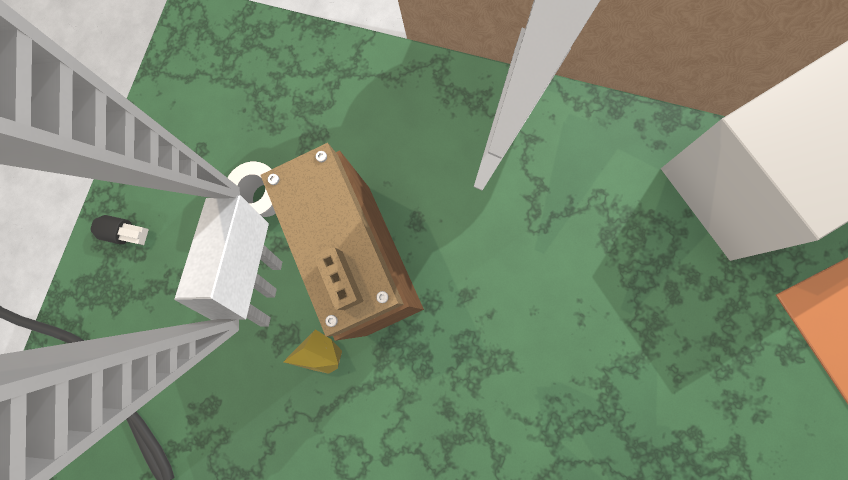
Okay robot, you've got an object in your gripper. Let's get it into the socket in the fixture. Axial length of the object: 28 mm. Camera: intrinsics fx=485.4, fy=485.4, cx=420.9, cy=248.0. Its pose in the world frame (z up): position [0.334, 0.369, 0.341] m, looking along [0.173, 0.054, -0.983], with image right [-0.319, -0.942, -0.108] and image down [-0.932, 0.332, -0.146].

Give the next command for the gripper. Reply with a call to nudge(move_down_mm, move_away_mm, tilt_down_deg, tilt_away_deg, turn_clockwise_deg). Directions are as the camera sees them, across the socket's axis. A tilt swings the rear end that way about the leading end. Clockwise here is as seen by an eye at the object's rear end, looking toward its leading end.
nudge(-9.5, 9.7, 17, -11, -25)

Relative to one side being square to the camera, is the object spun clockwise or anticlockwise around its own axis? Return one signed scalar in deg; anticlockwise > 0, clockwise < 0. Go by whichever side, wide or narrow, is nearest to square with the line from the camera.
33

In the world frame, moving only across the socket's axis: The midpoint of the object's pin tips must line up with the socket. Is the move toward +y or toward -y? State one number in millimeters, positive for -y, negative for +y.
-3.4

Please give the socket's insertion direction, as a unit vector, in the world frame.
[0.00, 0.00, -1.00]

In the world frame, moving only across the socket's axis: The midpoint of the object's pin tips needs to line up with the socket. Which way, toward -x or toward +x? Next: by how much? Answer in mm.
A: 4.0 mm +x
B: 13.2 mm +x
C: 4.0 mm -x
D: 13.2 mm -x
B

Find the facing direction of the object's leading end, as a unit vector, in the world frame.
[-0.34, -0.01, -0.94]

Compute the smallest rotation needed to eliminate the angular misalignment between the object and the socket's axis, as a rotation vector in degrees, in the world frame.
[1, -20, 0]
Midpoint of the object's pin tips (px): [271, 293]
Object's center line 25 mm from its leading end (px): [216, 251]
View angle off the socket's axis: 17°
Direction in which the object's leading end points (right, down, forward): [0.22, 0.45, 0.86]
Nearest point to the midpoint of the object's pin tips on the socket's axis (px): [247, 251]
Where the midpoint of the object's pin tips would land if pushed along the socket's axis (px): [350, 303]
